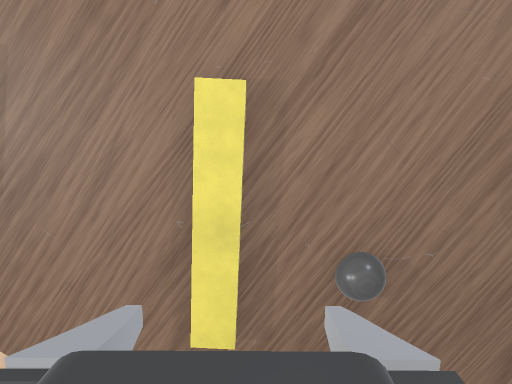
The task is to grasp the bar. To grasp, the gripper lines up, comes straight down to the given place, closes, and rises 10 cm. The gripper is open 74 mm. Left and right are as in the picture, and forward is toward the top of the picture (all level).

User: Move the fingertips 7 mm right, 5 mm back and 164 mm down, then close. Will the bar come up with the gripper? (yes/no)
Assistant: no

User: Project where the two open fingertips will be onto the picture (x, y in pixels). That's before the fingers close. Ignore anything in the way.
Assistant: (211, 218) and (298, 218)

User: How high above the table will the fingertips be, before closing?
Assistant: 7 mm
